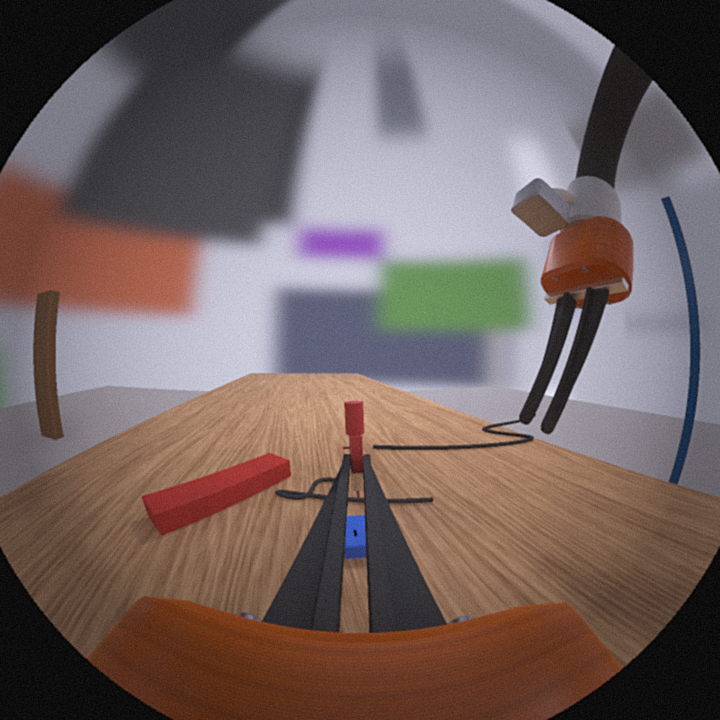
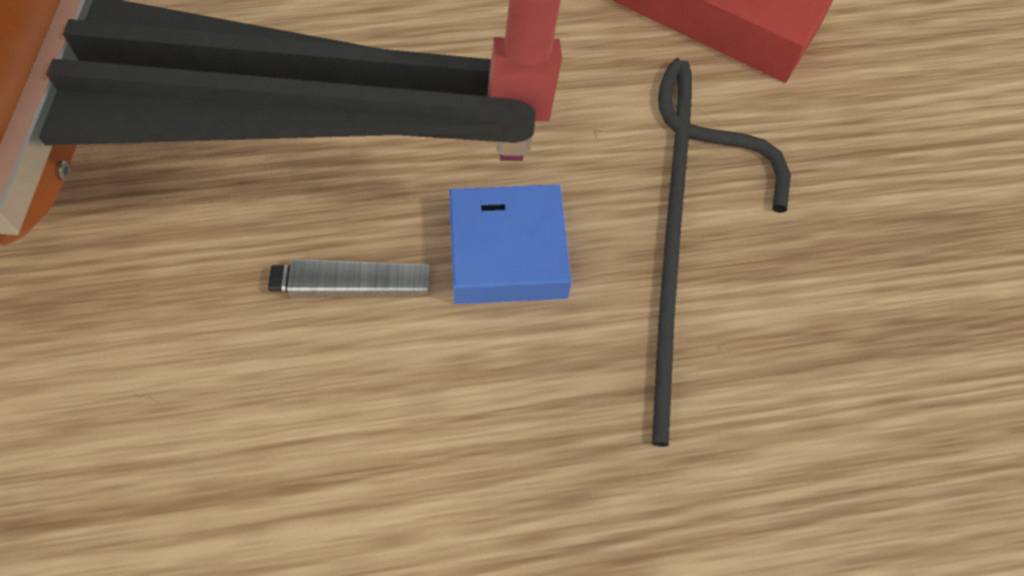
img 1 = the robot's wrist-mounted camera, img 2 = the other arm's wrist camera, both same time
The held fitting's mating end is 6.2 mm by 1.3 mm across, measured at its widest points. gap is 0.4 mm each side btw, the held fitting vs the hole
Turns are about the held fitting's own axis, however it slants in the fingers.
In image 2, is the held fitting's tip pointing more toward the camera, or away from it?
Away
